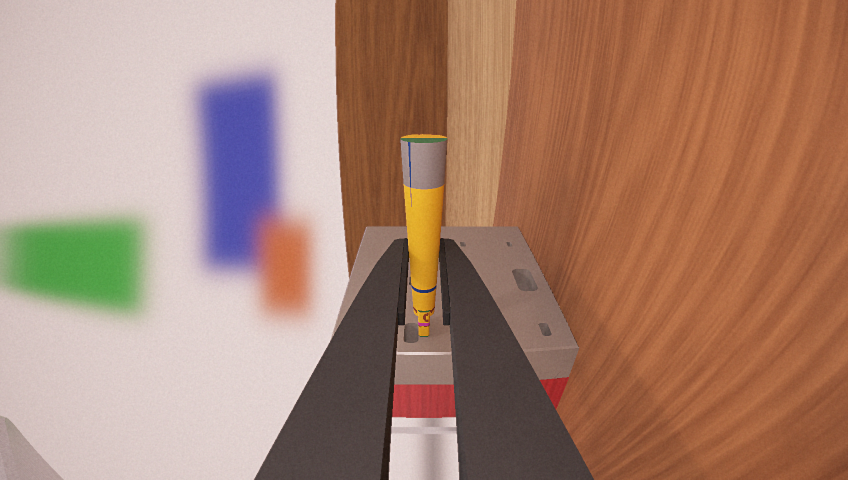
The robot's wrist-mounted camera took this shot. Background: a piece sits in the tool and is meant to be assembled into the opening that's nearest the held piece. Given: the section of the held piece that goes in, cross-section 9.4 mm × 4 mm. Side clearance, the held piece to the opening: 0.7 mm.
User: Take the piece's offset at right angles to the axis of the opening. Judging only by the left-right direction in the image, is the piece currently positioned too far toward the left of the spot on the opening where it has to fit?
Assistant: No
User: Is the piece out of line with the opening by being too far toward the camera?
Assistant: No
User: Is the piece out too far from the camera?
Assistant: Yes
